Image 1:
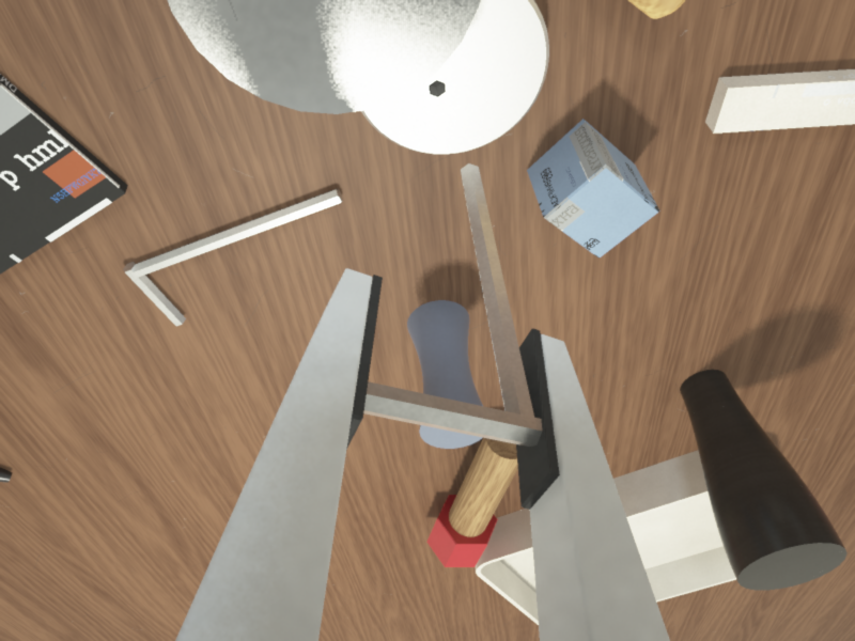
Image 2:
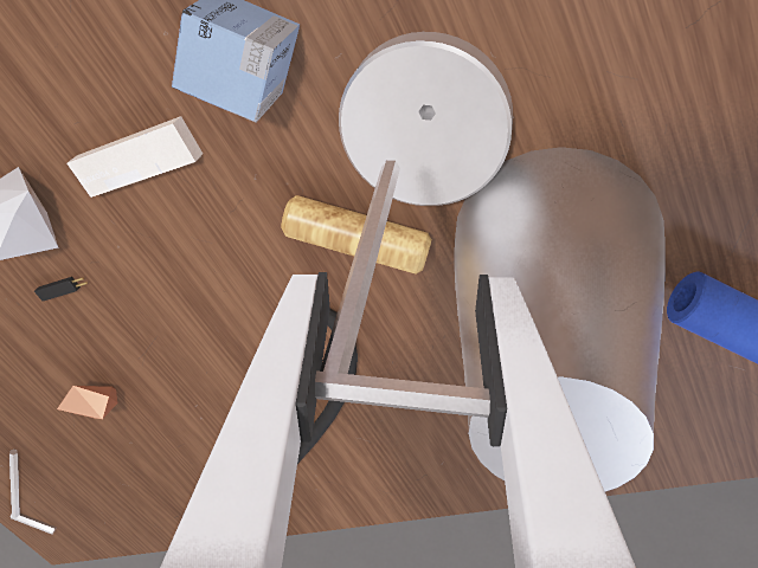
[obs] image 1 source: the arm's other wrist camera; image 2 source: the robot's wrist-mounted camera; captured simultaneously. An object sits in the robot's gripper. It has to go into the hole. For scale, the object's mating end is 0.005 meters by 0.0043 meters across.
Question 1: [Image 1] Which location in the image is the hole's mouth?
[437, 88]
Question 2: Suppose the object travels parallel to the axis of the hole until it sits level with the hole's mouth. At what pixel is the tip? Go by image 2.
[414, 111]
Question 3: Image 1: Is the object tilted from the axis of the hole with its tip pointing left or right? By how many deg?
Right, 1°
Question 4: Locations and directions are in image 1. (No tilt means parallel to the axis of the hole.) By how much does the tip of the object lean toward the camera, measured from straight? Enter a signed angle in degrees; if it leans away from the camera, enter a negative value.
-3°
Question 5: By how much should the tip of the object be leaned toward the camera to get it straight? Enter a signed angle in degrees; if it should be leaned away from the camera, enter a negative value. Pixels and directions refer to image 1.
3°
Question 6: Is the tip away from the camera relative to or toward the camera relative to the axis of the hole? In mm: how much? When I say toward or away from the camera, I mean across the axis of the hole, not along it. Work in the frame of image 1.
Away, 2.4 mm
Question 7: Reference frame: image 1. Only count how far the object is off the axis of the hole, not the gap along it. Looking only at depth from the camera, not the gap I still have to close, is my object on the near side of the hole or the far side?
It's on the far side.
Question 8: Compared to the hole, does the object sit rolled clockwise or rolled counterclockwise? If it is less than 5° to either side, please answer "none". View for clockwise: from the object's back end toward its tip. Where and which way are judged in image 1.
none
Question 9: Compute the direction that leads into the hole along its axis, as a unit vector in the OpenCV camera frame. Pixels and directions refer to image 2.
[0.20, -0.59, 0.78]
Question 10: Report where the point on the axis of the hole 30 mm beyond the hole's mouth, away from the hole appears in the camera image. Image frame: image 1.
[450, 148]
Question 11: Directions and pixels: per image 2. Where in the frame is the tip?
[391, 167]
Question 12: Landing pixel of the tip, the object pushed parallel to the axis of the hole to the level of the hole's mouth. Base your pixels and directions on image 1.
[449, 93]
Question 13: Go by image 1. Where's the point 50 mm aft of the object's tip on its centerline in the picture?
[498, 312]
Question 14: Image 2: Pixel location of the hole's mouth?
[427, 112]
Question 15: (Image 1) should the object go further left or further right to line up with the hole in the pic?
further left
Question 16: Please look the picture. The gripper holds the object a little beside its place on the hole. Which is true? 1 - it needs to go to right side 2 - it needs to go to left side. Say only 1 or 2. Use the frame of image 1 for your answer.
2
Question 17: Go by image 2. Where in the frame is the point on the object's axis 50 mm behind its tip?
[357, 285]
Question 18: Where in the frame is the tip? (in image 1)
[469, 171]
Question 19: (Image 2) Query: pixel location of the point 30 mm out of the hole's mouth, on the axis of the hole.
[410, 155]
